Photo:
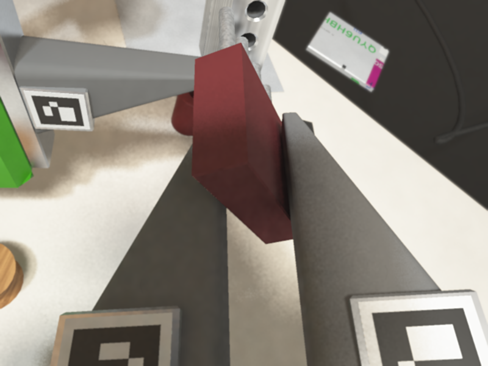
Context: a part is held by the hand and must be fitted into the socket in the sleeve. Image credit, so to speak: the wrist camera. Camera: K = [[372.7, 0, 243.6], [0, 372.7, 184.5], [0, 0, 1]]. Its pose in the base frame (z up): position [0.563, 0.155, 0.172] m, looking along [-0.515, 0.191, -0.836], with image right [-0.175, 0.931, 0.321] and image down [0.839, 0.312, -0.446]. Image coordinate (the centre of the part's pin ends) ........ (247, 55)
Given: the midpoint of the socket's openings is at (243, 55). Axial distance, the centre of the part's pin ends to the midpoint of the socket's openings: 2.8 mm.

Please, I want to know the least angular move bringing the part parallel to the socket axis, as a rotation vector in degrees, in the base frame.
[0, -3, 8]
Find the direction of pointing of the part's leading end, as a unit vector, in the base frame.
[-0.98, -0.22, -0.03]
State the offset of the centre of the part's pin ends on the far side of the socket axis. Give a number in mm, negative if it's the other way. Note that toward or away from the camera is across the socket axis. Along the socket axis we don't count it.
-2.4
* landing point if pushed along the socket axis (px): (245, 47)
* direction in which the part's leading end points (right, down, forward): [-0.04, -0.87, 0.48]
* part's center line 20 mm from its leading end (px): (252, 123)
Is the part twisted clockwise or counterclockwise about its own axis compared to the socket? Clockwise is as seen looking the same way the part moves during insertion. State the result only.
counterclockwise
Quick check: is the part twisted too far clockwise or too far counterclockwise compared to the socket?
counterclockwise
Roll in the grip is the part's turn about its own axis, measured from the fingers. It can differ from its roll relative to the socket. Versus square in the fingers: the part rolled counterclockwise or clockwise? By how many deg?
counterclockwise, 19°
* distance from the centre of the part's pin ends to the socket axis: 2.6 mm
